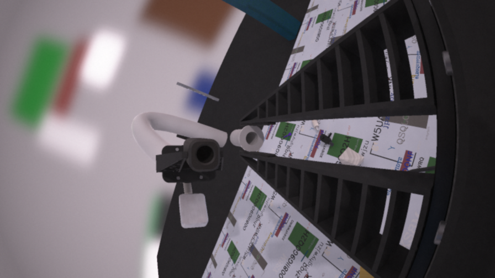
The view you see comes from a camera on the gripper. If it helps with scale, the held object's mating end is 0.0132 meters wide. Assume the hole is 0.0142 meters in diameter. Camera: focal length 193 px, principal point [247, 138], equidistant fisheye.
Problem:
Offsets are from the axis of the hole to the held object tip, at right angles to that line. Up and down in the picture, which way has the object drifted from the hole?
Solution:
Up
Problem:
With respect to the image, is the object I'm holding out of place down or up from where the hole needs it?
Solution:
up
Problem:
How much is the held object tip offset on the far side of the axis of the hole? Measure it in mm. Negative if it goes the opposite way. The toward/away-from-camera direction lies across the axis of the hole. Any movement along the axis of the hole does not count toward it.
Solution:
21.7
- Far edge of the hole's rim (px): [214, 156]
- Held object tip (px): [237, 137]
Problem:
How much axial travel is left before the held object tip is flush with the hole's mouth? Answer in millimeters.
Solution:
Can't tell exactly from nearly end-on: about 0 to 16 mm. A look from the side would help.
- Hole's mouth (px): [205, 154]
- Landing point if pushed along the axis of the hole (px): [235, 137]
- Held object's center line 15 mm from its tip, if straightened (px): [245, 138]
